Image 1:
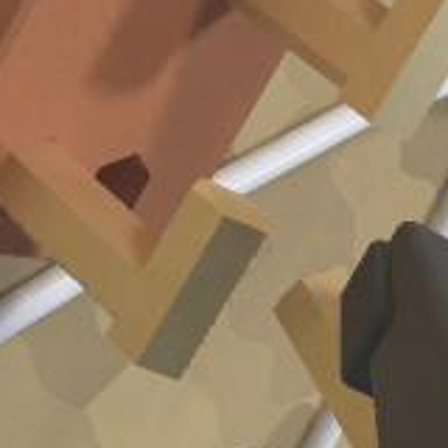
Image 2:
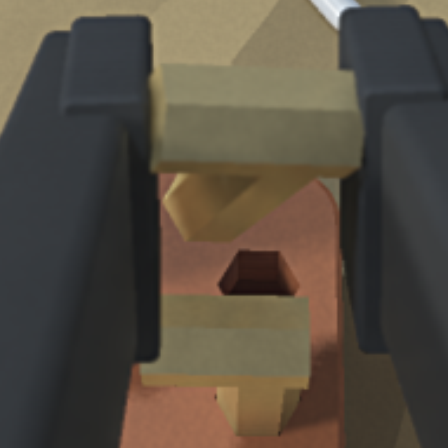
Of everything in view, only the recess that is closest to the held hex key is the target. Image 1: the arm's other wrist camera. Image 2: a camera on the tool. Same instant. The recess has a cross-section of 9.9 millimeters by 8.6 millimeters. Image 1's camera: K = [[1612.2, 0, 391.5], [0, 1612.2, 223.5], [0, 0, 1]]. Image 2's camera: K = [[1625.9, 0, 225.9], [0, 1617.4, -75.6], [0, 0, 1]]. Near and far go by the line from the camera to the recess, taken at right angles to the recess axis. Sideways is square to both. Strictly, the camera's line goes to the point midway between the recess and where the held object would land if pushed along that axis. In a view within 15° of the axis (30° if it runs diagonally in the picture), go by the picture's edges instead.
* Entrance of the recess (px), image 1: [115, 190]
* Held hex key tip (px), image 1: [312, 293]
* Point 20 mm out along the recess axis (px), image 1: [232, 296]
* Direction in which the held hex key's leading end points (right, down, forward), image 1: [-0.47, -0.72, 0.52]
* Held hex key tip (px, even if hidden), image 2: [205, 203]
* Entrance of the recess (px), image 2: [258, 285]
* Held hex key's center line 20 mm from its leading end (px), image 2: [253, 161]
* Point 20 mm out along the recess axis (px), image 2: [262, 228]
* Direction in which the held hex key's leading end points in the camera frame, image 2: [-0.23, 0.35, 0.91]
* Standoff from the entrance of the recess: 28.0 mm
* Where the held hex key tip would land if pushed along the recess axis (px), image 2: [208, 285]
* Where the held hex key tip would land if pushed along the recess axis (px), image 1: [140, 144]

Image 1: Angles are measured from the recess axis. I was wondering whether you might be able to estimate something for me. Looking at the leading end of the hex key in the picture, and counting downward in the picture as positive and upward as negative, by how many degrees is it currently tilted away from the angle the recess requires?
-16°

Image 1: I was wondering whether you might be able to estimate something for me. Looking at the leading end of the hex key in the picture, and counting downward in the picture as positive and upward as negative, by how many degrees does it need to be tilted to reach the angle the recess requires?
+16°

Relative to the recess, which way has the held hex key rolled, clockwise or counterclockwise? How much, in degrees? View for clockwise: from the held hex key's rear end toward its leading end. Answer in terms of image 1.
3° counterclockwise

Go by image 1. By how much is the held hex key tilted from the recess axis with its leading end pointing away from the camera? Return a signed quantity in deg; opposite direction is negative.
+3

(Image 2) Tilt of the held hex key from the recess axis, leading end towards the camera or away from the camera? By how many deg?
8° away

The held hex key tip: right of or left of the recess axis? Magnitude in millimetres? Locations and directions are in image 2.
6.0 mm left
